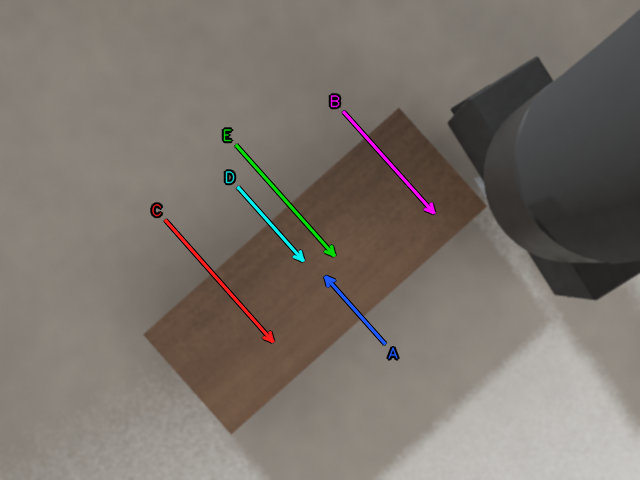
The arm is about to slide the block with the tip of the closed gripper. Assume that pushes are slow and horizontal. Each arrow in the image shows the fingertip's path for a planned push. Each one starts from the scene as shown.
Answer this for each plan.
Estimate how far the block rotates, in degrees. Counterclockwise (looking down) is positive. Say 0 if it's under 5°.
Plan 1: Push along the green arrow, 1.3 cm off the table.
-10
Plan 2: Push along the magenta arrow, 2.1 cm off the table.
-34
